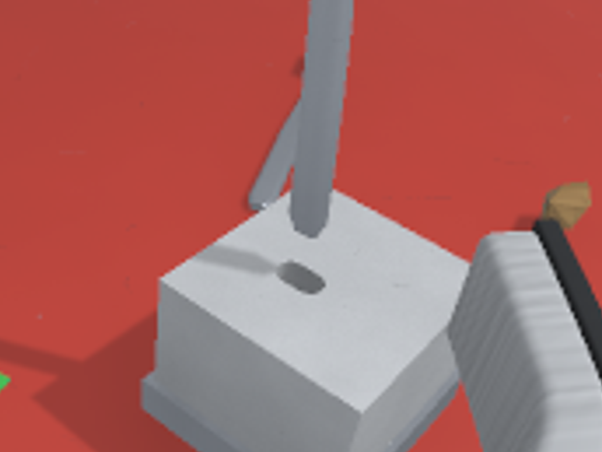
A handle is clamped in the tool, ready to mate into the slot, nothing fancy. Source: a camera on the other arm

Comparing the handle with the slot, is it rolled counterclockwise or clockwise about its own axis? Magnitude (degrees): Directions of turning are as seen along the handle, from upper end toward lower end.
Can't tell exactly from this view: somewhere between 27.0° clockwise and 4.0° counterclockwise. A closer look or another angle would help.

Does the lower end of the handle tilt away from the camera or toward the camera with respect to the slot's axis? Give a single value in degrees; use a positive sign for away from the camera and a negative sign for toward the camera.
-8.8

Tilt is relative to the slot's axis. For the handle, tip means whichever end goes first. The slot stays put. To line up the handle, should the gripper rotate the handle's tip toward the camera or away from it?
Rotate the tip 8.8° away from the camera.

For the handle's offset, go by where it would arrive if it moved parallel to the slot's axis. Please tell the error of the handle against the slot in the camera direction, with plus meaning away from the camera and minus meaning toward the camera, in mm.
+3.5 mm

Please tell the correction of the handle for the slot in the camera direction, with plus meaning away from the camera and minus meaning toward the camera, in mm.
-3.5 mm

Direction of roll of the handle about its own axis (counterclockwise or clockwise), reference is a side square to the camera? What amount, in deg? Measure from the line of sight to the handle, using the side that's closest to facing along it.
Unclear from this view: probably between 44.0° clockwise and 13.0° clockwise. I'd look again from closer, or from another side.

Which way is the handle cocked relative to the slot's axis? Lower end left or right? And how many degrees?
Right, 2.6°

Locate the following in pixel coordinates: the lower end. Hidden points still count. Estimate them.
(306, 232)

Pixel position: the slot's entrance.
(300, 277)

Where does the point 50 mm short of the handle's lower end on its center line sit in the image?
(329, 30)

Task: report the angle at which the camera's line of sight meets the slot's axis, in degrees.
49.4°

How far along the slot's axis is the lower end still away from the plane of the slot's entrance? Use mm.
11.3 mm

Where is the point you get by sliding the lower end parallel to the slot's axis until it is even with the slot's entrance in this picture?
(299, 268)
